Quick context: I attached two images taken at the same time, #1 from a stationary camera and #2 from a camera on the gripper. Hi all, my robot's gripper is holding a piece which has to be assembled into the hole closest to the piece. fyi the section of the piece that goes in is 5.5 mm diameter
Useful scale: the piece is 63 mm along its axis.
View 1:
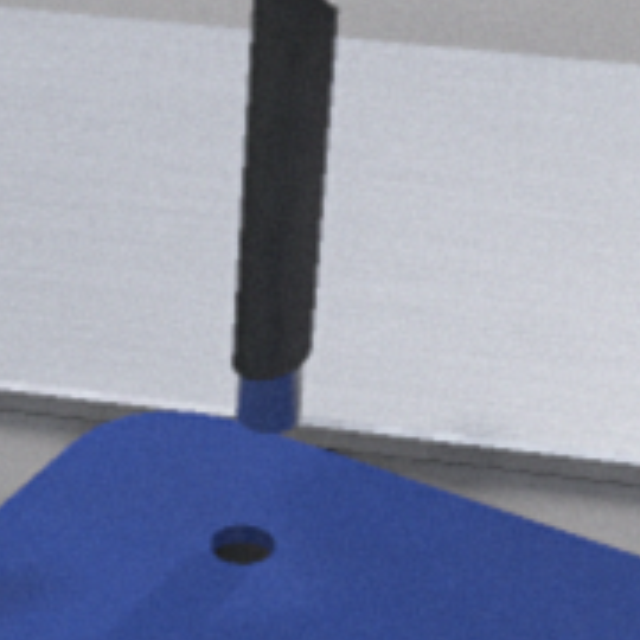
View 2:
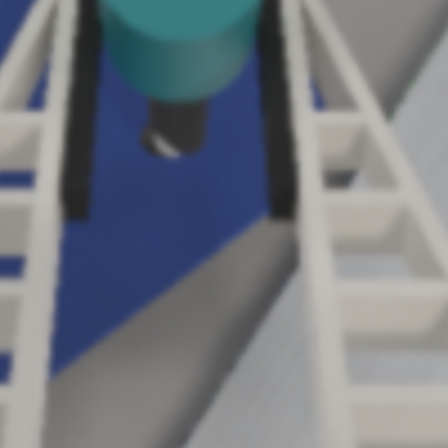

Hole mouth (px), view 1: (242, 544)
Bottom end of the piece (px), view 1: (268, 416)
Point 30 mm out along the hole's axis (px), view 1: (248, 234)
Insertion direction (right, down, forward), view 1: [0.00, 0.81, 0.59]
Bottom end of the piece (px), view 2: (175, 134)
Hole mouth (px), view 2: (160, 136)
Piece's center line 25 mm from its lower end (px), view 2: (177, 79)
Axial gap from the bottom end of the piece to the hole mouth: 11.0 mm
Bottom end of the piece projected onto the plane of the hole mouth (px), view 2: (176, 158)
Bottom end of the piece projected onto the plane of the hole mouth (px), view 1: (265, 523)

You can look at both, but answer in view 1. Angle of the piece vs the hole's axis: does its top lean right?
Yes

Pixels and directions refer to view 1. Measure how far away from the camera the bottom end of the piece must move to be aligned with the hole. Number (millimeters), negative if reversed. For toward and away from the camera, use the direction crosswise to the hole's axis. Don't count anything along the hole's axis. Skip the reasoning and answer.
-3.0

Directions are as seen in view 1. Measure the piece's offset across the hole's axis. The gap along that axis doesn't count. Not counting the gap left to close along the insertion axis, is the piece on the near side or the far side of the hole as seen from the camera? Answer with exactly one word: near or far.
far

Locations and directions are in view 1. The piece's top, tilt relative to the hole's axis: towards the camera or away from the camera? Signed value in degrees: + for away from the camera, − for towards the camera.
1.4

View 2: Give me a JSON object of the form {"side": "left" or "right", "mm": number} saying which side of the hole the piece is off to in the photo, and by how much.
{"side": "right", "mm": 2.0}

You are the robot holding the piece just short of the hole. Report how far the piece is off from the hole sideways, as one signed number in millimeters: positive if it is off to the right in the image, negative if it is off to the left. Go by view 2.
+2.0 mm
